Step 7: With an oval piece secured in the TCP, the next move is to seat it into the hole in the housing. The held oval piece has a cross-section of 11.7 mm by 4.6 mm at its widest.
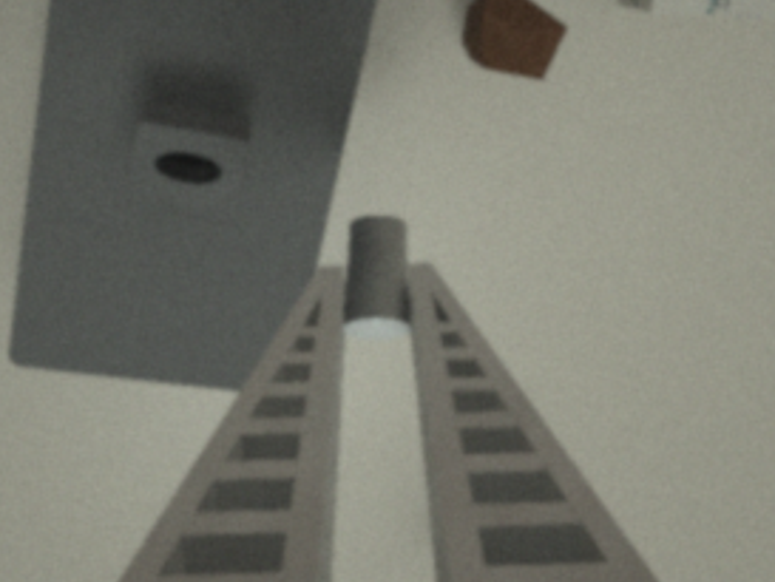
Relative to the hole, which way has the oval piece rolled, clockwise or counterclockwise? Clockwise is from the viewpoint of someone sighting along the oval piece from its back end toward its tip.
Counterclockwise

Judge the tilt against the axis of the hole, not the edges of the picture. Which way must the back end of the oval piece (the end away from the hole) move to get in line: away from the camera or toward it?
Toward it

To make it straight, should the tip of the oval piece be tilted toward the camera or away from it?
The tip should be tilted 11° away from the camera.

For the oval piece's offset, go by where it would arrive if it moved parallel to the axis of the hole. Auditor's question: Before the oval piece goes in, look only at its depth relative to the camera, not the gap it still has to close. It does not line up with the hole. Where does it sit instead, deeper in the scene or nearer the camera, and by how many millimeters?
Deeper in the scene, 16 mm

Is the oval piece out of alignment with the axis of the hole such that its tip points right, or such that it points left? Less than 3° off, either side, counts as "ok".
Right

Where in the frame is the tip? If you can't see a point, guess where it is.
[378, 224]

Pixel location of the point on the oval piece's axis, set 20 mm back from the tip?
[377, 283]

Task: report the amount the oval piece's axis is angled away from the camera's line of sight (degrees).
33

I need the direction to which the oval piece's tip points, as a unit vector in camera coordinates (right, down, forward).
[0.00, -0.50, 0.87]

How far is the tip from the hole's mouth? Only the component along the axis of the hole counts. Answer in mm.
5 mm

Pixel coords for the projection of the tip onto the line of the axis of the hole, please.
[186, 175]

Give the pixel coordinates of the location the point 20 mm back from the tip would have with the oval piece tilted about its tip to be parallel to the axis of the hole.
[394, 263]

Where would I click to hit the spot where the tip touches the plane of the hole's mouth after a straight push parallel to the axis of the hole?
[374, 216]
